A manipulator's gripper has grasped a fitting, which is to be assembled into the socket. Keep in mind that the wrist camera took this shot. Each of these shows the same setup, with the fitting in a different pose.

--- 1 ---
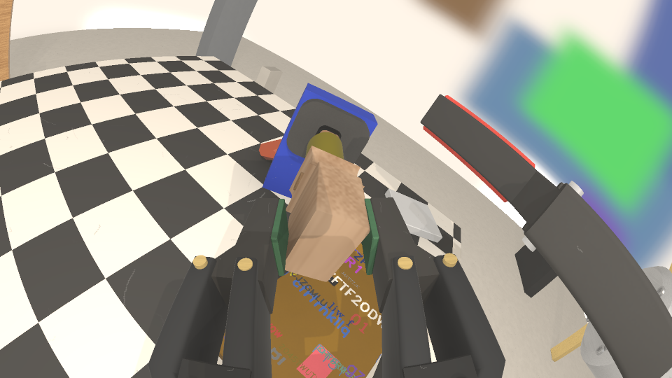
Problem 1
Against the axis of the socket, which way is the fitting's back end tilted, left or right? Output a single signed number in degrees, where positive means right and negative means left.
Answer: 0

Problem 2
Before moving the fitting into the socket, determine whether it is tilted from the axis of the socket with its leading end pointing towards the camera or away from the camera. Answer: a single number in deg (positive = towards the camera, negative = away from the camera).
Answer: 0

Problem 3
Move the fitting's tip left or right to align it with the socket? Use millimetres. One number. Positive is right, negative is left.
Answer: 0.0
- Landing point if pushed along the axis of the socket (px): (324, 142)
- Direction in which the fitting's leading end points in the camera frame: [-0.02, -0.57, 0.82]
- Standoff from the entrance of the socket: 4.4 mm

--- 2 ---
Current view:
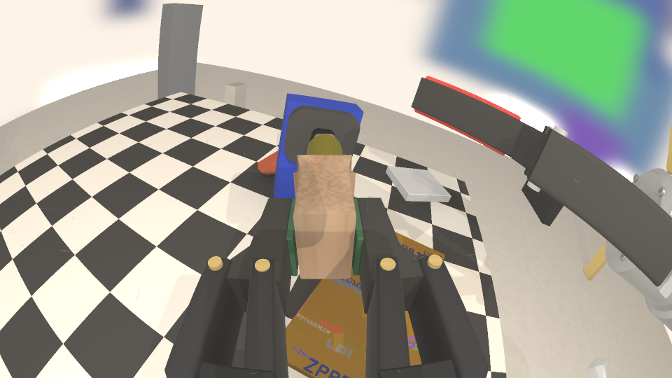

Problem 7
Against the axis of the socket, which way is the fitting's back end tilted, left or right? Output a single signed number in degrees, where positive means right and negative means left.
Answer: -9

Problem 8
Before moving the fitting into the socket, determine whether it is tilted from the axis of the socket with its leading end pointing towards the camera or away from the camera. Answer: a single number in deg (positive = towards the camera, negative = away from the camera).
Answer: -5

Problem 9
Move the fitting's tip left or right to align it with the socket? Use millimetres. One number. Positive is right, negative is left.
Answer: -1.4
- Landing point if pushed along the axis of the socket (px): (321, 140)
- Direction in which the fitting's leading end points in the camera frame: [-0.03, -0.55, 0.83]
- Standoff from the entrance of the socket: 11.0 mm

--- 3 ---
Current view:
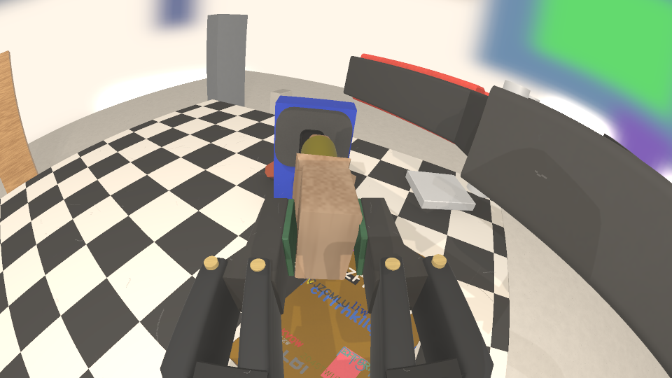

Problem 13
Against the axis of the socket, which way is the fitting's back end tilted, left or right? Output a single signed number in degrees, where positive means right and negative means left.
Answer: 3

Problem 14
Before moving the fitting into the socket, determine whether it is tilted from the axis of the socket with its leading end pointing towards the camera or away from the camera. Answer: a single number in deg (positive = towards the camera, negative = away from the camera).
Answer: -1

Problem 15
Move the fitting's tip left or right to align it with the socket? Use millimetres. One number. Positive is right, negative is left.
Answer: -4.8
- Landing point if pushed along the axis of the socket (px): (318, 147)
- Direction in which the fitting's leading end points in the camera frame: [-0.08, -0.54, 0.84]
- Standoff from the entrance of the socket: 2.8 mm

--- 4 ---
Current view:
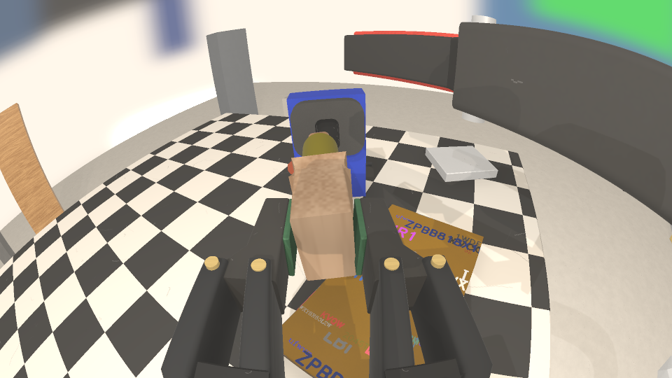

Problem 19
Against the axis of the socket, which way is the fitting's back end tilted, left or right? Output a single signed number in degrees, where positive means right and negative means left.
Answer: 2

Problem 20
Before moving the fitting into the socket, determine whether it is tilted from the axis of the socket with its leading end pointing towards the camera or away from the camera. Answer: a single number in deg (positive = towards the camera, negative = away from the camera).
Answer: 1

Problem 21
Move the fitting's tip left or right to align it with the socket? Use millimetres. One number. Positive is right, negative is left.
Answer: 5.1
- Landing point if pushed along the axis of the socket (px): (320, 139)
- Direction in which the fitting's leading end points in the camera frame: [-0.07, -0.56, 0.82]
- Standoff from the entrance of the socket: 11.9 mm

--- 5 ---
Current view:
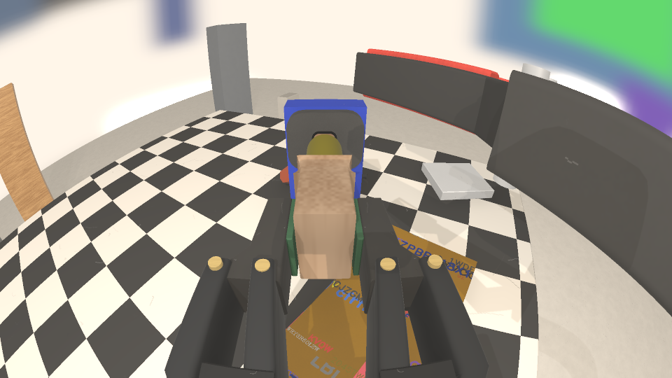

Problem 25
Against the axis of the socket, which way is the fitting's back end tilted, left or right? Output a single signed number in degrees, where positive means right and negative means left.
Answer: 0

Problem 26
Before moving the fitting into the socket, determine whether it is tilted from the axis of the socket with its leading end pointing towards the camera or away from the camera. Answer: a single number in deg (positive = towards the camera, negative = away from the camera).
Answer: 0

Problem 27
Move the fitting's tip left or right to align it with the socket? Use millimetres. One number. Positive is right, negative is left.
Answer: 0.0
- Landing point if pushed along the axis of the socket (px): (324, 147)
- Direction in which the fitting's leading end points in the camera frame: [-0.03, -0.55, 0.83]
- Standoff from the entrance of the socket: 0.2 mm

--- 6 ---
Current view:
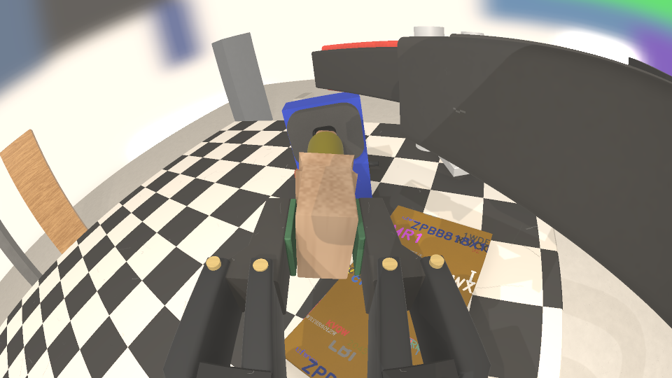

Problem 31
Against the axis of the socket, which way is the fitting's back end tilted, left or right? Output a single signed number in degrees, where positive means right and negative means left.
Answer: 1

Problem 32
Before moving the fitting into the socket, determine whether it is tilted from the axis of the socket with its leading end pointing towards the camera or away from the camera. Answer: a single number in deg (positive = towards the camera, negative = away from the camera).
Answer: 1

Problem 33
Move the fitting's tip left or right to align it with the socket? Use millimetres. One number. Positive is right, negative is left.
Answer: 0.3
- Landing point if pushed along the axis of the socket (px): (325, 139)
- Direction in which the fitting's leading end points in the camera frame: [-0.02, -0.58, 0.82]
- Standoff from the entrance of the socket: 8.8 mm

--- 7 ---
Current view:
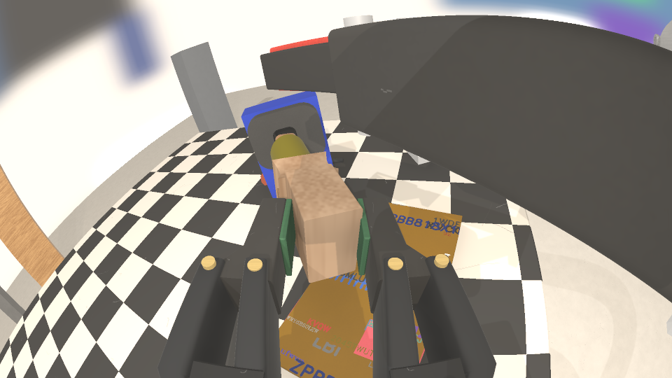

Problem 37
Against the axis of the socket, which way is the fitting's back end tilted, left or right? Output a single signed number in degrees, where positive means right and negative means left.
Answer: 11

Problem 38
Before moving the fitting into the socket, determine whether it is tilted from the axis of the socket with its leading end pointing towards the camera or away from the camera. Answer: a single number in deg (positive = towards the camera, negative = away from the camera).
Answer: 0

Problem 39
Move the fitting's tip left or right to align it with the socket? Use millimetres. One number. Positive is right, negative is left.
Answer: 0.8
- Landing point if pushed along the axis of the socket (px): (286, 140)
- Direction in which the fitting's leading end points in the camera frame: [-0.34, -0.54, 0.77]
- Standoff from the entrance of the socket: 12.4 mm

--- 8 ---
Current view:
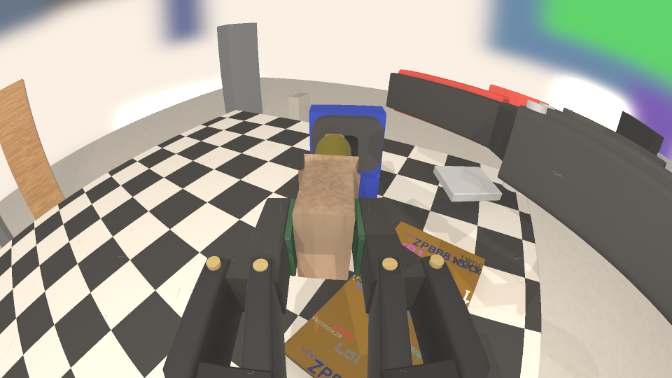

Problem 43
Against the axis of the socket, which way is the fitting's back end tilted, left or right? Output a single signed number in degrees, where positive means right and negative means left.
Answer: -3

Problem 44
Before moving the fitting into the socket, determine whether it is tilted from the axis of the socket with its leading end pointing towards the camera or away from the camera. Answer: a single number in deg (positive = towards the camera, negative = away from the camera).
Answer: 0

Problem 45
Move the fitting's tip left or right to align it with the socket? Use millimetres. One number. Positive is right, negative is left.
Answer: 8.4
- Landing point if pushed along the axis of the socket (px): (334, 141)
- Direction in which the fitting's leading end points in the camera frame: [0.05, -0.55, 0.83]
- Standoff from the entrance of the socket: 10.5 mm
